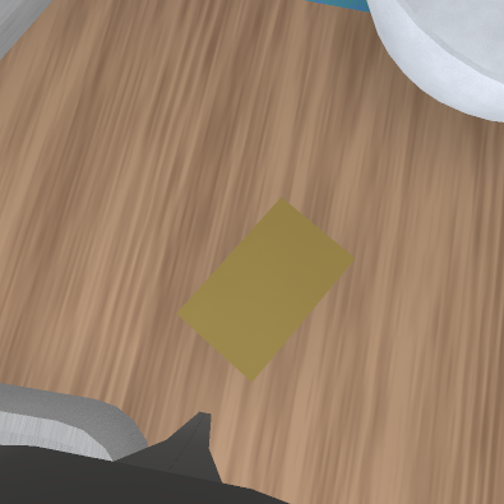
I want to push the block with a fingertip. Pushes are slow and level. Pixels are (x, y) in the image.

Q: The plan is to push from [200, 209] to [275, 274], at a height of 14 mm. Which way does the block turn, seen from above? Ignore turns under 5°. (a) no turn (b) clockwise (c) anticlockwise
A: b
